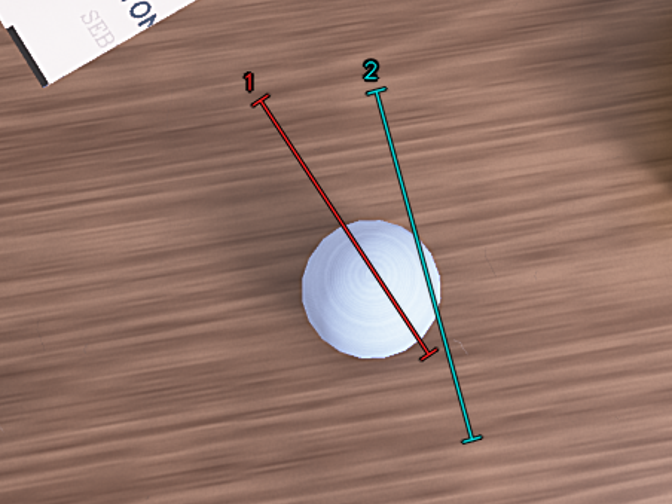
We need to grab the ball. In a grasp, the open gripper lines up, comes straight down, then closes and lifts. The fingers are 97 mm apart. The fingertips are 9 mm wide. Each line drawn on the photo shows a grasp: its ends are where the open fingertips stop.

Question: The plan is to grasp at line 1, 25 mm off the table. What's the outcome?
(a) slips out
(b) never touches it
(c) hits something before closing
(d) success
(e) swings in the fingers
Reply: d
